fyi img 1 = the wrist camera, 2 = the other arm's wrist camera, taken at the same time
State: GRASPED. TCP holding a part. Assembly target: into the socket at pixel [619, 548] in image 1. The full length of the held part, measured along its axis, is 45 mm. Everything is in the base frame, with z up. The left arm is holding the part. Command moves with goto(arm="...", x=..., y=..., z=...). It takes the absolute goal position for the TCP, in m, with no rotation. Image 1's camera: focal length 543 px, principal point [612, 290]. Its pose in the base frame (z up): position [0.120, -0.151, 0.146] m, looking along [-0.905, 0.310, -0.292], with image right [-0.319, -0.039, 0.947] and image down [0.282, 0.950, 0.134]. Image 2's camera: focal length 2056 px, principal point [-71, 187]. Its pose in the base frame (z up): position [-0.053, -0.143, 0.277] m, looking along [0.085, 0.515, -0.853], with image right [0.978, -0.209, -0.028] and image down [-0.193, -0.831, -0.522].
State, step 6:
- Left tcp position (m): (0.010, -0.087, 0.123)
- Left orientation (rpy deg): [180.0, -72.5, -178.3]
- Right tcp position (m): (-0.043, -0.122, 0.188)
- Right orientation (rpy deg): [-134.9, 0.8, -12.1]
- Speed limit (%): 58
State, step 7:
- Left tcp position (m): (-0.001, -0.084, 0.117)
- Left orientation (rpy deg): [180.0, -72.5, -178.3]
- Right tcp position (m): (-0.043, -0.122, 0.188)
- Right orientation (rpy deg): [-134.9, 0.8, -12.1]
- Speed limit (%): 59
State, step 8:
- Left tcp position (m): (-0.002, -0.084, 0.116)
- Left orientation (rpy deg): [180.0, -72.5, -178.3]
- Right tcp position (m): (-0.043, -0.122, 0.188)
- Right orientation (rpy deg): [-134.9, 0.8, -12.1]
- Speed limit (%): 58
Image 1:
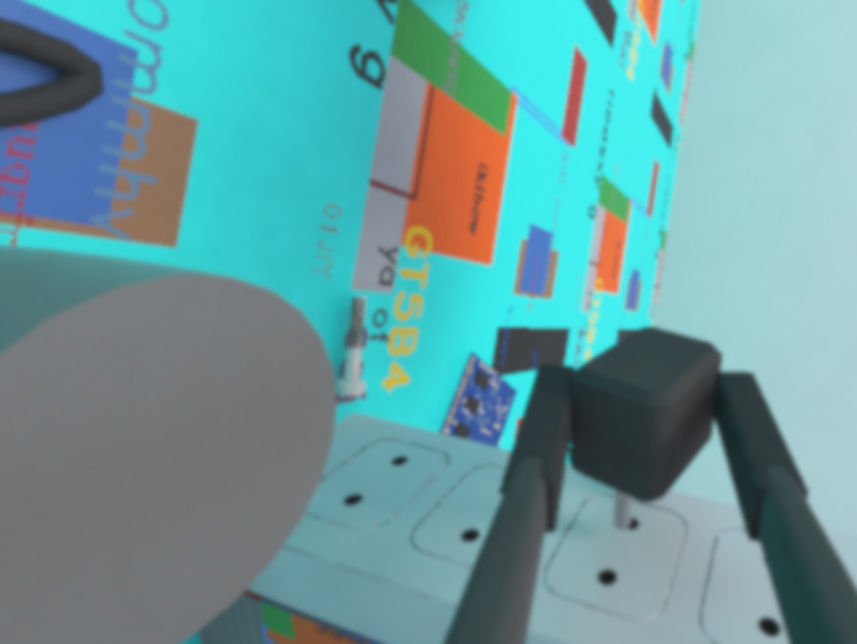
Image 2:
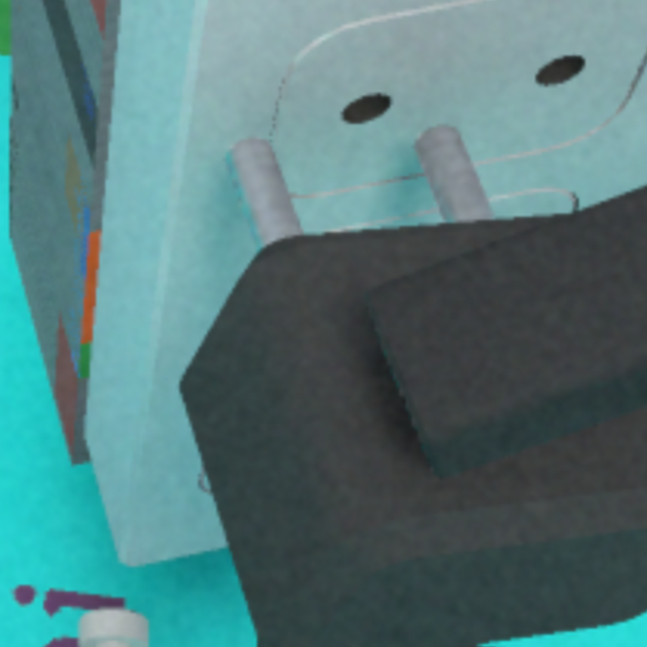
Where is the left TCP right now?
(-0.002, -0.084, 0.116)
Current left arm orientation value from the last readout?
[180.0, -72.5, -178.3]
